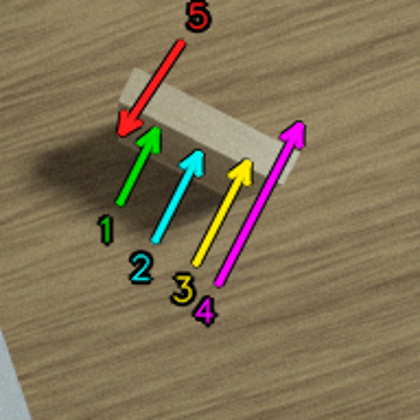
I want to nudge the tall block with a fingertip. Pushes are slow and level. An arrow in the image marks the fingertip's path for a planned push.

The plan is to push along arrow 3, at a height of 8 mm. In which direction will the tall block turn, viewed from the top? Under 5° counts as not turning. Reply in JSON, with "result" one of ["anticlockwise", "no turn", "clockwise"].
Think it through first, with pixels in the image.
The push goes from (196, 263) to (247, 163).
In the image, it goes mostly up.
The center of mass is at (194, 146). Projected to the push's height, it's at (184, 158).
The push's line passes right of the center of mass.
Pushing up, right of the center of mass, turns it counterclockwise.
Answer: {"result": "anticlockwise"}
